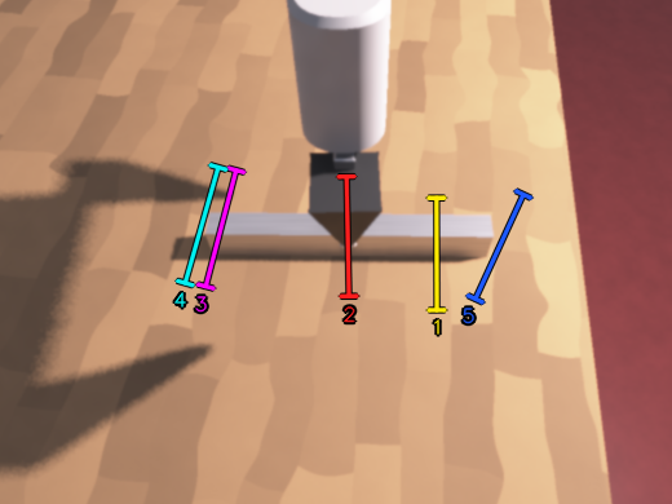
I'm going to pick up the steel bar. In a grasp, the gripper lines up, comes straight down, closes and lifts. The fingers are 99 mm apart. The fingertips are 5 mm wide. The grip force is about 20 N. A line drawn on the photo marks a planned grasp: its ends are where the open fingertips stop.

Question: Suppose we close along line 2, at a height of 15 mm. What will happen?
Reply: It's held firmly, and lifts cleanly.
